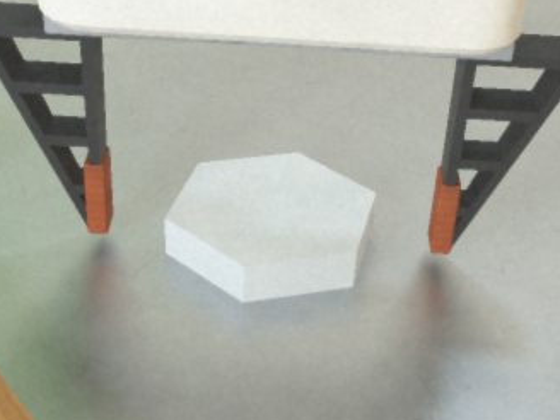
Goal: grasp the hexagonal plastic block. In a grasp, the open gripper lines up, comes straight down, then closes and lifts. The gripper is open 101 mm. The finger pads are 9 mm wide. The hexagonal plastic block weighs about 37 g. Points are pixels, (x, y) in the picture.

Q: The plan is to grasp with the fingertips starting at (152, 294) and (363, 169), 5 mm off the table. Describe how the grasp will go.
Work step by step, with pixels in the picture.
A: Way in: clear.
The fingers overlap it by 8 mm from their tips.
Width at the pads: 59 mm
Once gripped, the pads press on it head-on.
Weight: about 37 g
Center of mass: (272, 222), 1 mm horizontally from the middle of where it's gripped
The pads can hold that.
Answer: It's held firmly, and lifts cleanly.
